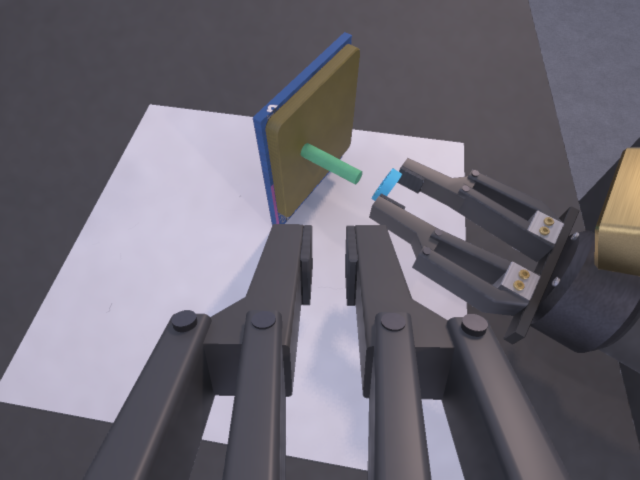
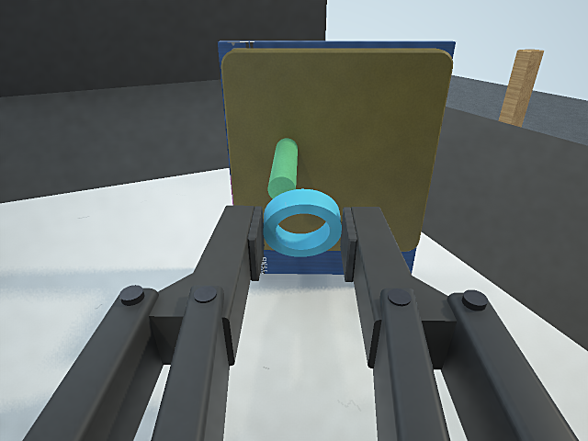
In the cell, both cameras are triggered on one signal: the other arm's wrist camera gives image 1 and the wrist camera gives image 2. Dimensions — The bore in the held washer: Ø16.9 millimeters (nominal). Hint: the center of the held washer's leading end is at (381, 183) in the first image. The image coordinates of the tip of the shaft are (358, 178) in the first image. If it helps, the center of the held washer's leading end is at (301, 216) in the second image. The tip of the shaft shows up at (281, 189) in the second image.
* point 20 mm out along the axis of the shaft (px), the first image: (385, 191)
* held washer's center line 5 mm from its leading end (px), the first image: (388, 187)
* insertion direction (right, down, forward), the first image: [-0.83, -0.49, 0.28]
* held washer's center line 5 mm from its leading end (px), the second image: (302, 228)
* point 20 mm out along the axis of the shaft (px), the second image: (278, 217)
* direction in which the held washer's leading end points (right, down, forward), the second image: [-0.03, -0.73, 0.69]
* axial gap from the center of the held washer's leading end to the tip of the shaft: 14 mm
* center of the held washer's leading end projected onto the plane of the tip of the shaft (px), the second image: (301, 197)
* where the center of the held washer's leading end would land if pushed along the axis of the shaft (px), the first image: (363, 174)

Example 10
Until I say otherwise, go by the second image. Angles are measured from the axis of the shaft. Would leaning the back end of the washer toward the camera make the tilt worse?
No

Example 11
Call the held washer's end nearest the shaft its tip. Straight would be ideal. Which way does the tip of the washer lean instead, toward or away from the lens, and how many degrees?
Toward the lens, 17°

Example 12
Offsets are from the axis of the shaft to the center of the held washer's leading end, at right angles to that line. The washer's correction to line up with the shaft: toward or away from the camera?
Toward

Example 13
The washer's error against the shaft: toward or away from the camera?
Away

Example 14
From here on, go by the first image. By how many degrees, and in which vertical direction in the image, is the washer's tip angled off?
8° up

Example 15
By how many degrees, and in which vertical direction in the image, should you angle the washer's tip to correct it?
8° down
